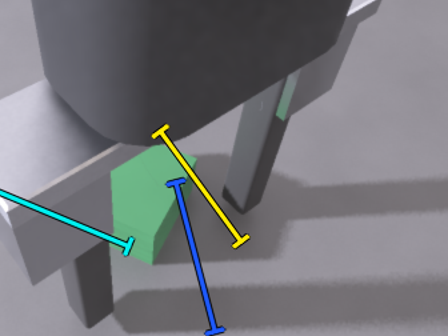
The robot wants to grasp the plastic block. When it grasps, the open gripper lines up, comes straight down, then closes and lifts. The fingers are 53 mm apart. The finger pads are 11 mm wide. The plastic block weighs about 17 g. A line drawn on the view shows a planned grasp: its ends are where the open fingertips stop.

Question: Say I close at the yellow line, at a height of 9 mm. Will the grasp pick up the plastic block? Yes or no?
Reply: No
